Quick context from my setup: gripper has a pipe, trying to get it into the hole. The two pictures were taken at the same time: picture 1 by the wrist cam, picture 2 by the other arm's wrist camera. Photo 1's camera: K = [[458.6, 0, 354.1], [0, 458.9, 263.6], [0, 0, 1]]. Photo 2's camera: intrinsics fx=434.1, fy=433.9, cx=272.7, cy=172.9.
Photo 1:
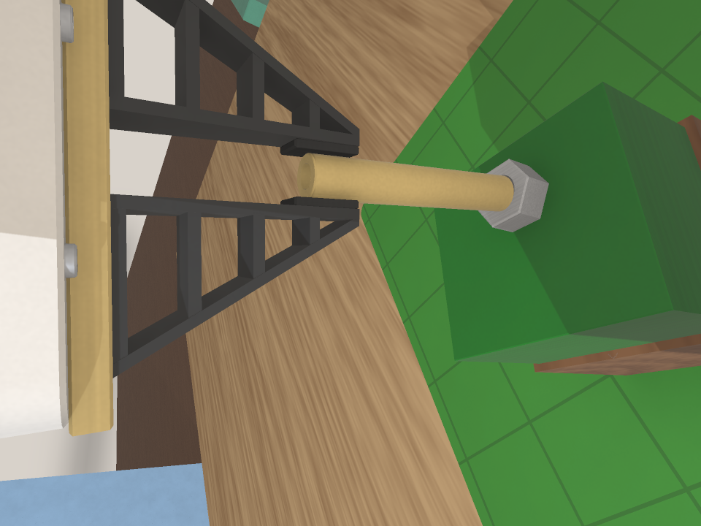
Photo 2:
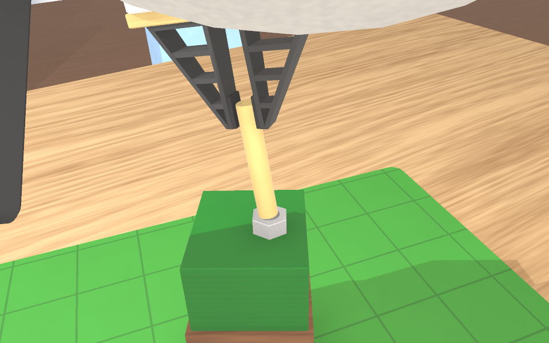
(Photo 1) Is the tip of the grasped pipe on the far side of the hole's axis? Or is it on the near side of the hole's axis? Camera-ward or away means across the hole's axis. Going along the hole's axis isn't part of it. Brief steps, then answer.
Photo 1: tip at (499, 193), hole at (499, 193)
Photo 2: tip at (268, 213), hole at (269, 214)
Let g be the gap along the axis, d the offset away from photo 1's camera, and s the offset downward in photo 1
s ≈ 0.1 mm
In photo 1 it looks 0.0 mm out along the axis: 0.71 g + 0.71 d = 0.0
In photo 2 it looks -0.6 mm across the axis (right is positive): 0.67 d - 0.74 s = -0.6
Solving: g = 0.8 mm, d = -0.8 mm
Answer: near side
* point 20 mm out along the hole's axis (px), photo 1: (444, 176)
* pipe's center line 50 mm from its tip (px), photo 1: (335, 179)
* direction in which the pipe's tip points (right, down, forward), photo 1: [0.87, -0.01, 0.50]
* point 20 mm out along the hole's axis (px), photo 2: (268, 179)
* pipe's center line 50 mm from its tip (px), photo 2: (249, 117)
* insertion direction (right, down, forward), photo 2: [0.03, 0.86, 0.51]
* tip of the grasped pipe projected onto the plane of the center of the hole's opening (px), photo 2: (268, 214)
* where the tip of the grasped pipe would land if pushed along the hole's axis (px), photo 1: (501, 194)
